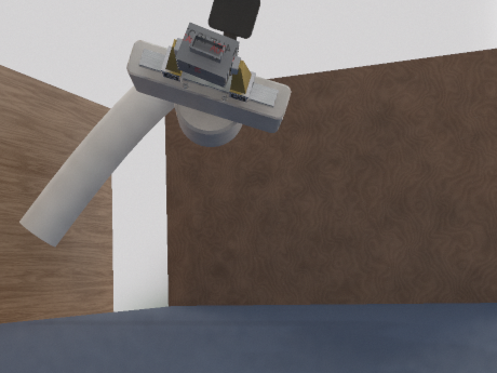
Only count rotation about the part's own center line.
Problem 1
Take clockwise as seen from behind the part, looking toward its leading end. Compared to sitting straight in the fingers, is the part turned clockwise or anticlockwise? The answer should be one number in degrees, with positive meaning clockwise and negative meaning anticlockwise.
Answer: -4
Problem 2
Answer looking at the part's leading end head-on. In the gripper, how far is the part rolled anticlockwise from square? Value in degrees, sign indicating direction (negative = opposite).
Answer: -4
